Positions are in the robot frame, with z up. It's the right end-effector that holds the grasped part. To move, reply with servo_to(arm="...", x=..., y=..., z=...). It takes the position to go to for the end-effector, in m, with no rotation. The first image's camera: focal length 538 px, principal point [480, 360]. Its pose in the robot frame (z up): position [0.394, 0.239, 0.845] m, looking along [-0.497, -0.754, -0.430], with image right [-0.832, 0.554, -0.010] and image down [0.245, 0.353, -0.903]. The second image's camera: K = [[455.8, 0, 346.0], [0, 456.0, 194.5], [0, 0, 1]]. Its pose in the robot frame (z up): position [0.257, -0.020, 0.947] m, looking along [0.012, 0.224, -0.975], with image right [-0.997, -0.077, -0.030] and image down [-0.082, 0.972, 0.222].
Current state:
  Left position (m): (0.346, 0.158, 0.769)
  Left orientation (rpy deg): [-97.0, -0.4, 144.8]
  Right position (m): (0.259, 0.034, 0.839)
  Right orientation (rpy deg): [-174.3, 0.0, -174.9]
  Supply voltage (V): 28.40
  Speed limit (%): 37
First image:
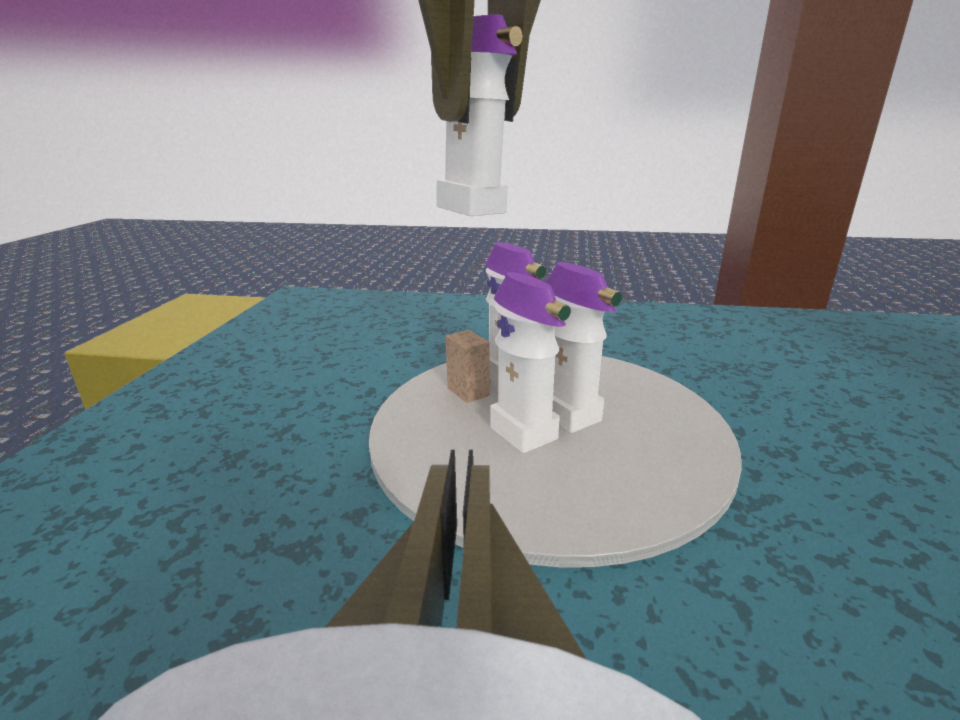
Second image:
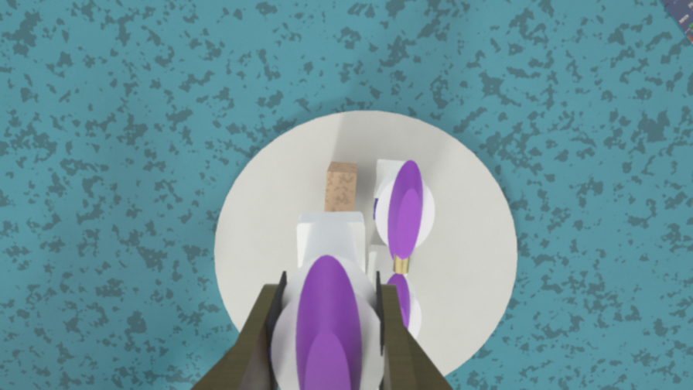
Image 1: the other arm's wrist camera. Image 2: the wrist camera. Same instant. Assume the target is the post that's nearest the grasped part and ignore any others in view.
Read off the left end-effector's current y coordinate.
0.158 m
